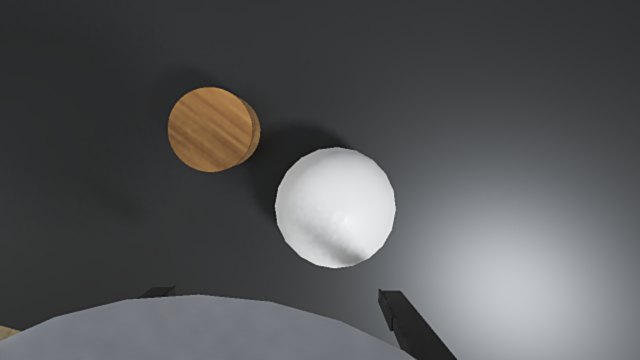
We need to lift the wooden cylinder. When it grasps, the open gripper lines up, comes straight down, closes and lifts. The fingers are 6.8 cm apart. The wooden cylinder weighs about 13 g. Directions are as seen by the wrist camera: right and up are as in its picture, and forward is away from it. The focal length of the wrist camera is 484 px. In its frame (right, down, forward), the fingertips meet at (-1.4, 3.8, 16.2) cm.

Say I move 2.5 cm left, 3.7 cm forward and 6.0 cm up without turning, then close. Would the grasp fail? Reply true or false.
false

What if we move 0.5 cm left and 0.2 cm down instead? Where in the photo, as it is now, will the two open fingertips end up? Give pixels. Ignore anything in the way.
(159, 298) and (362, 301)

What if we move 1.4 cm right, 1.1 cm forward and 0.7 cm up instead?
(224, 265) and (413, 268)

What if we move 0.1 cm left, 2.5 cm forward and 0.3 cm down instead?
(192, 286) and (368, 289)

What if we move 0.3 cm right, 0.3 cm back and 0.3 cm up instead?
(183, 286) and (389, 289)
